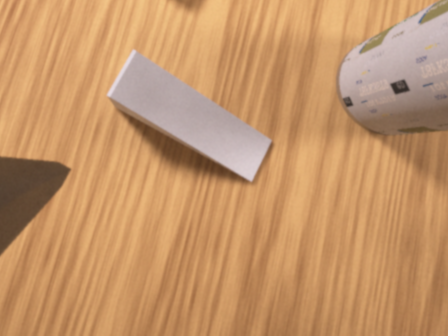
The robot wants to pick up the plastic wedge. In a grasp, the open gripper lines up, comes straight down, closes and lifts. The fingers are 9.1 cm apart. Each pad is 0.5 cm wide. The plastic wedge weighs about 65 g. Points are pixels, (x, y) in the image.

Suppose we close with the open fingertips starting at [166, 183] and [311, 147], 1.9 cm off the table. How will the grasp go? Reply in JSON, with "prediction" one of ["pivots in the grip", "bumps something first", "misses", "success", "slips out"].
{"prediction": "misses"}
